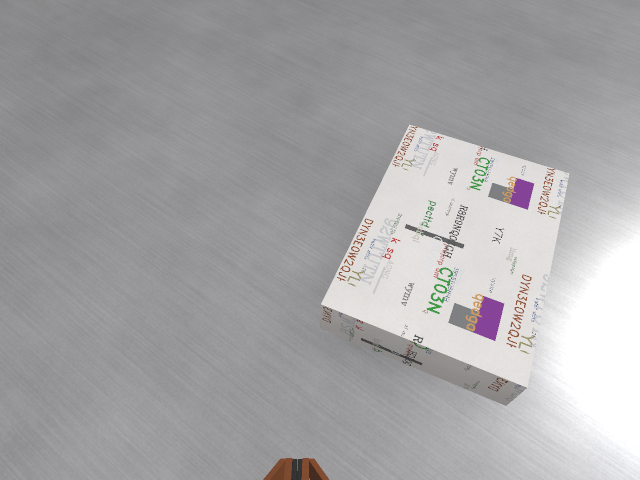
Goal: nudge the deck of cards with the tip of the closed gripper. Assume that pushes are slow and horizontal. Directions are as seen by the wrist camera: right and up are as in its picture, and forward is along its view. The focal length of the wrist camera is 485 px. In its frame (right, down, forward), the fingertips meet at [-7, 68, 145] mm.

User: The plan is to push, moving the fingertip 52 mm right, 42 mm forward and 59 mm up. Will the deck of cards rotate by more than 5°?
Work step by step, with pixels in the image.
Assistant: The push goes from [297, 466] to [438, 263].
In the image, it goes mostly up.
The center of mass is at [451, 246]. Projected to the push's height, it's at [449, 251].
The push's line passes through the center of mass.
Pushing up, through the center of mass, slides it with almost no turn.
Answer: No
